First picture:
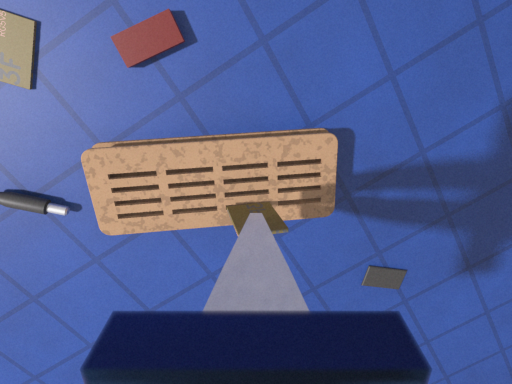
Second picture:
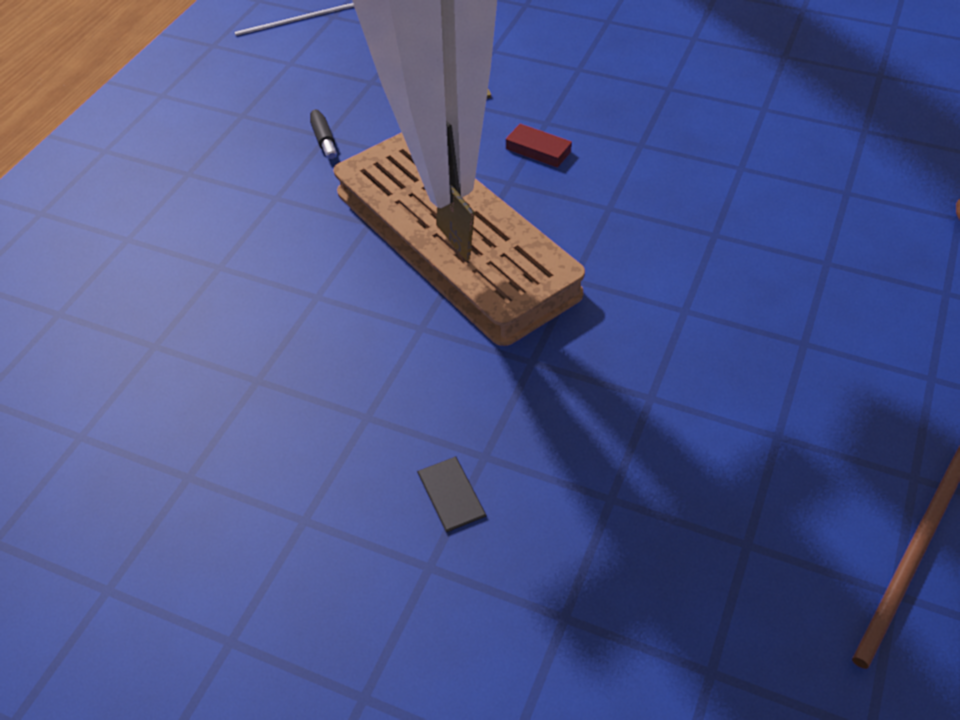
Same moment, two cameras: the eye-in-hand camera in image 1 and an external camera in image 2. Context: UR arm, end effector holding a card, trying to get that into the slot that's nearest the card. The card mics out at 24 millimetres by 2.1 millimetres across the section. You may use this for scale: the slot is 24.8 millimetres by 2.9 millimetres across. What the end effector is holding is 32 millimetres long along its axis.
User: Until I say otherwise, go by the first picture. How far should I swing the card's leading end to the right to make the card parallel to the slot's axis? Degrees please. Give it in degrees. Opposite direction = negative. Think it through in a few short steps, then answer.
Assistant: Leading end at (248, 205)
10 mm back along its center line: (252, 213)
If it were straight, that would be at (249, 213)
The difference has a component of 3.1 px to the right
At about 1.91 px/mm, that's 3.1 / 1.91 = 1.6 mm
Its rear end leans asin(1.6 / 10) = 9° that way, so its leading end points to the left
Final answer: 9
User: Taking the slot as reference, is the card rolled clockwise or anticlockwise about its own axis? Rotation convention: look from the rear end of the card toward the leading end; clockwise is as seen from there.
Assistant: Clockwise
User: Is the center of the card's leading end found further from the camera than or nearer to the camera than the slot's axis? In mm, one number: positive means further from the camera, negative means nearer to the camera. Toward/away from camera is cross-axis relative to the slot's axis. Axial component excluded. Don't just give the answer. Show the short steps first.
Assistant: The first picture: leading end at (248, 205), slot at (247, 205)
The second picture: leading end at (452, 242), slot at (450, 248)
Let g be the gap along the axis, d the offset away from the first picture's camera, and s the offset to the right in the first picture
s ≈ 0.2 mm
In the first picture it looks -0.1 mm out along the axis: 0.42 g + 0.91 d = -0.1
In the second picture it looks 2.7 mm out along the axis: 0.72 g - 0.44 d - 0.53 s = 2.7
Solving: g = 3.0 mm, d = -1.5 mm
Final answer: -1.5
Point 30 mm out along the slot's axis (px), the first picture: (252, 232)
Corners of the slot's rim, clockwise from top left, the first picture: (225, 205), (269, 201), (269, 206), (226, 210)
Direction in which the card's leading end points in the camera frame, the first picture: [-0.26, -0.36, 0.90]
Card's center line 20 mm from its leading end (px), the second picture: (455, 212)
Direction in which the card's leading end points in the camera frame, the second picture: [-0.07, 0.53, 0.84]
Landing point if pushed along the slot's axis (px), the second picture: (453, 247)
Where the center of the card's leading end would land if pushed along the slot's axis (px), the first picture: (247, 203)
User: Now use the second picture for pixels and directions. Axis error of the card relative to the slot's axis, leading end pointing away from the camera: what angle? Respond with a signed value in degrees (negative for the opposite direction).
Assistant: 8
